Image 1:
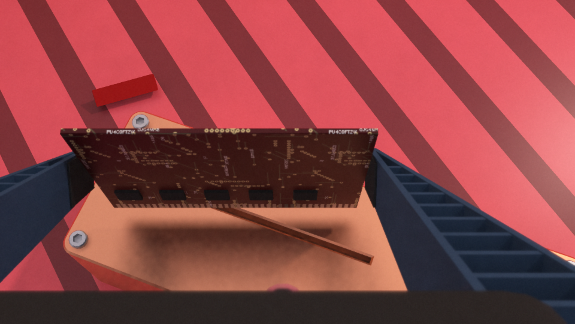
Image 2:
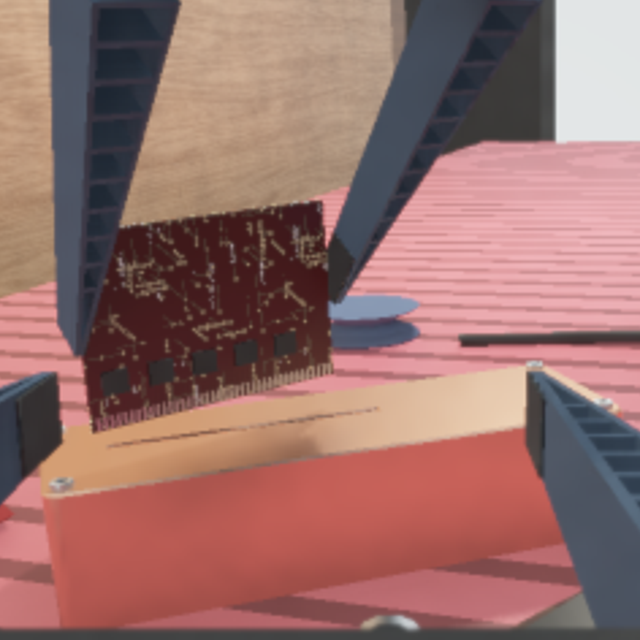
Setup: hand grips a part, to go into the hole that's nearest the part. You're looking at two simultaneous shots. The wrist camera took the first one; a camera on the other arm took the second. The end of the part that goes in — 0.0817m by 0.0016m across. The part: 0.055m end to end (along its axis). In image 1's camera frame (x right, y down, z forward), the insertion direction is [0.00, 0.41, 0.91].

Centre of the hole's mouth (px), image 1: (258, 219)
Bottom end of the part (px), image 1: (235, 206)
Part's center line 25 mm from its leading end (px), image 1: (229, 177)
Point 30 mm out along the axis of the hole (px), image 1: (254, 187)
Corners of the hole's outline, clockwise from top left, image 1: (156, 180), (368, 255), (366, 261), (154, 185)
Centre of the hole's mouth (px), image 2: (247, 427)
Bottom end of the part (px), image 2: (220, 401)
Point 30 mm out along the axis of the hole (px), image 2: (239, 330)
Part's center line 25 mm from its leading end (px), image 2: (213, 319)
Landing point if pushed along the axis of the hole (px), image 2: (223, 431)
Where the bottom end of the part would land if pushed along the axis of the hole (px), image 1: (237, 215)
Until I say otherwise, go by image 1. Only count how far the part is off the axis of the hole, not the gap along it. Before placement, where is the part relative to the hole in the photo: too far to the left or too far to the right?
It's too far to the left.
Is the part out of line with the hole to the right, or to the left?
left
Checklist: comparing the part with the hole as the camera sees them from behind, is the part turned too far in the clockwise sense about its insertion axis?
No
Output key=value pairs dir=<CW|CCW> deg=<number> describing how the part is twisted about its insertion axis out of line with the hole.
dir=CCW deg=20
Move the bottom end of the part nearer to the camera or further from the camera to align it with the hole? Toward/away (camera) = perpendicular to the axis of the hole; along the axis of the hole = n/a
Nearer
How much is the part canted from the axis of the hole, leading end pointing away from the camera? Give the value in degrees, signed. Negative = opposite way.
0
